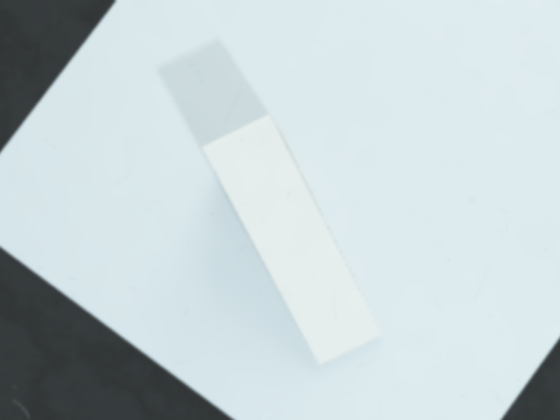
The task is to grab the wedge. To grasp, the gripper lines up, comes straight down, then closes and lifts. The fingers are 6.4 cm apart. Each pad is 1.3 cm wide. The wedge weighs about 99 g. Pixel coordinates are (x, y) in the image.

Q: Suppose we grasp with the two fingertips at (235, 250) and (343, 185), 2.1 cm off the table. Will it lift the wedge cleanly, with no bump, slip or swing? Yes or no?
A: Yes
